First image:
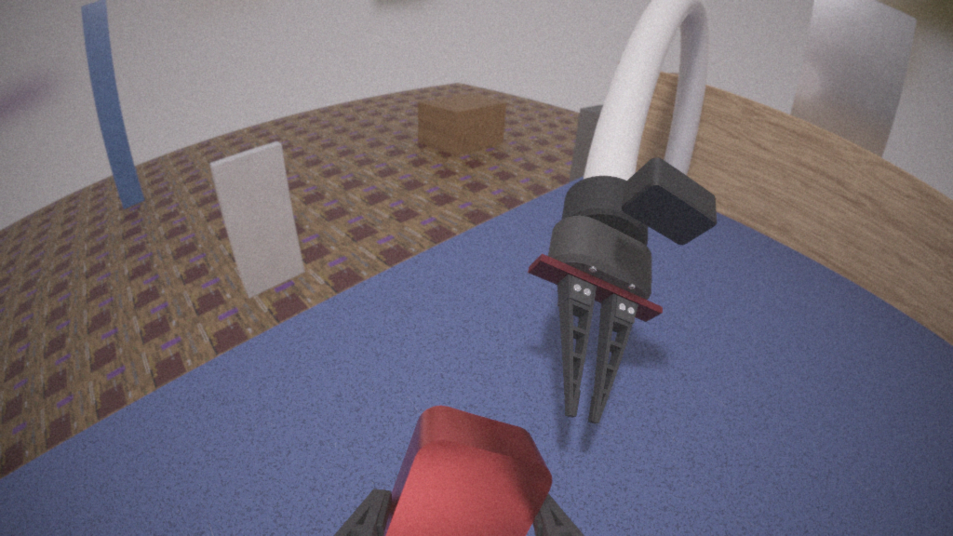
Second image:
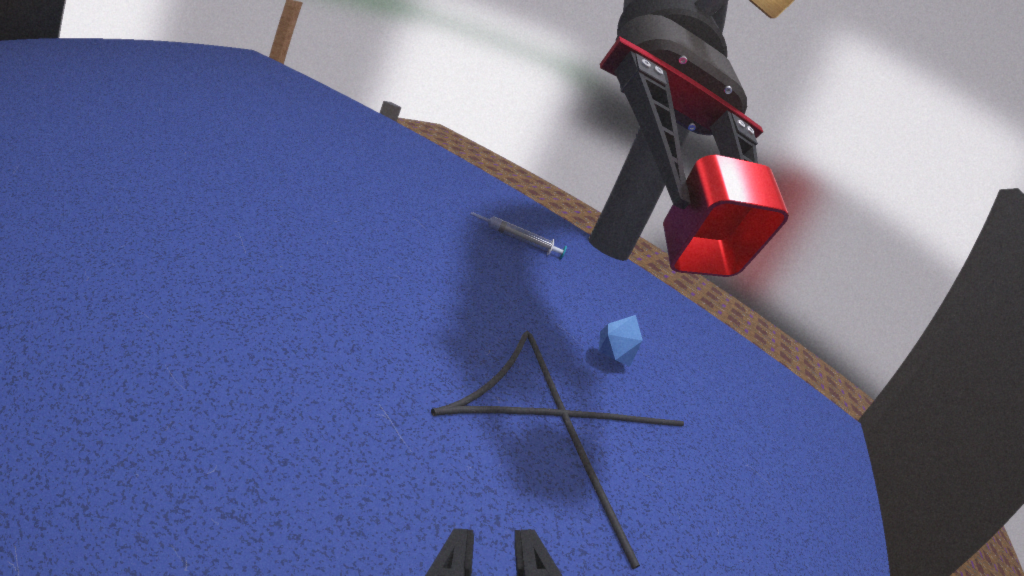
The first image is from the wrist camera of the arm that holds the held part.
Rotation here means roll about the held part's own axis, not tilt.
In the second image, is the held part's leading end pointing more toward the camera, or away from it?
toward
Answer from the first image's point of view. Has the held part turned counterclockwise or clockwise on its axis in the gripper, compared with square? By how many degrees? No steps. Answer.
19 degrees clockwise
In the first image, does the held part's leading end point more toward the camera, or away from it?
away
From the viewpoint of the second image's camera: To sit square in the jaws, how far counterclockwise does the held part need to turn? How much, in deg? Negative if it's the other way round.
-19
